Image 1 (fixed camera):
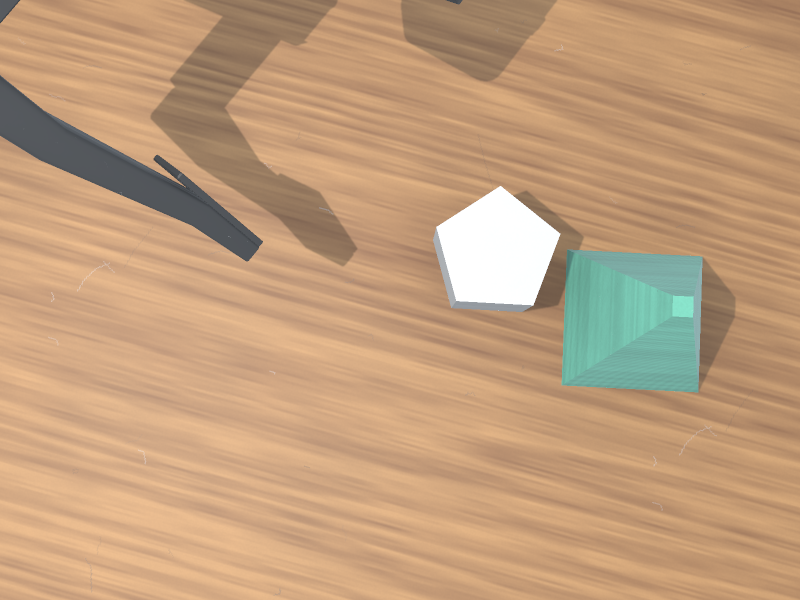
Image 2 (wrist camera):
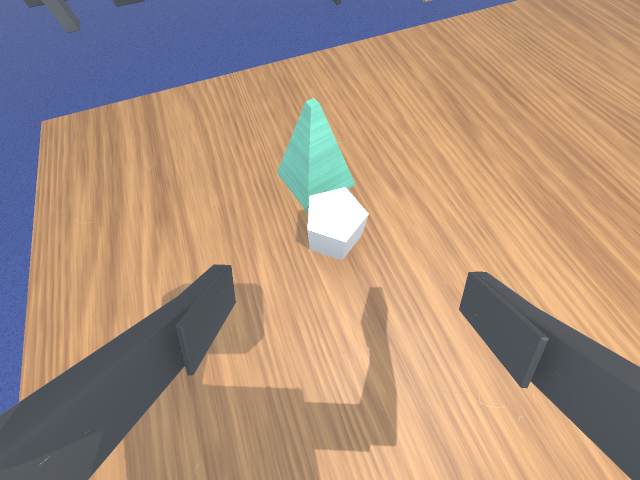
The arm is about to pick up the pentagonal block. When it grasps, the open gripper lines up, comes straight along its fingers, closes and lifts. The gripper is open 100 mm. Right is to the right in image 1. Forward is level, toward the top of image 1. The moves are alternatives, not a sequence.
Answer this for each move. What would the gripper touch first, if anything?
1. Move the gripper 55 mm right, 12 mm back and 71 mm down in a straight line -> Nothing
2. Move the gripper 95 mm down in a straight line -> The table
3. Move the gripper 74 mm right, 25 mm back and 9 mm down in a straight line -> Nothing
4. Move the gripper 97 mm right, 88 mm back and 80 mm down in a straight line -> The pyramid
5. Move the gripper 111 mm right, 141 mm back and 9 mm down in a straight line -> The pyramid
